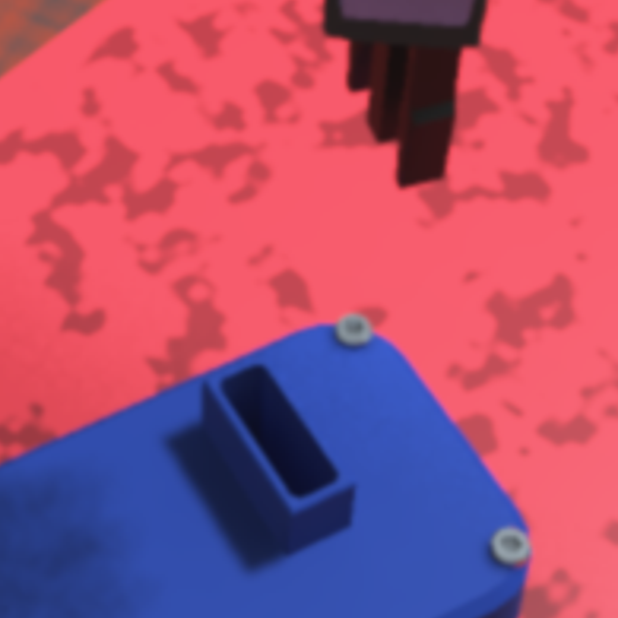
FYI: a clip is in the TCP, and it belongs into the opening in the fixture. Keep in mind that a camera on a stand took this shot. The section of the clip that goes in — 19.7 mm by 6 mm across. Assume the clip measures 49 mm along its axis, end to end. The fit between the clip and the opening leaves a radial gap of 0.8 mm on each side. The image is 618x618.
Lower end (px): (394, 130)
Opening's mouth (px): (277, 429)
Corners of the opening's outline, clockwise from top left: (214, 382), (262, 360), (343, 479), (294, 502)
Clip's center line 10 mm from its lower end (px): (400, 75)
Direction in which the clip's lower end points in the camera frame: [0.01, 0.73, 0.68]
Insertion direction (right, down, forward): [0.01, 0.73, 0.68]

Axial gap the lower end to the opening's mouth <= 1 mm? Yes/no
No
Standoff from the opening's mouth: 54 mm
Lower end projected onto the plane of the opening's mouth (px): (364, 389)
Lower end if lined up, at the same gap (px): (297, 171)

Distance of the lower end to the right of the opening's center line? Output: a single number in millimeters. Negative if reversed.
11

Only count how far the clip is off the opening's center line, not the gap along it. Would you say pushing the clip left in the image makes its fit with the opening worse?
No

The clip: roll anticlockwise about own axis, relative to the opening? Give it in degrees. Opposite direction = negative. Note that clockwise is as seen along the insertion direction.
-10

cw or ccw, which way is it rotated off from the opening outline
cw

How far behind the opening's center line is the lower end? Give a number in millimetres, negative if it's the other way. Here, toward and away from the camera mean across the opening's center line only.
8

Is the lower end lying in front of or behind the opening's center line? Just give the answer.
Behind
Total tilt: 0°
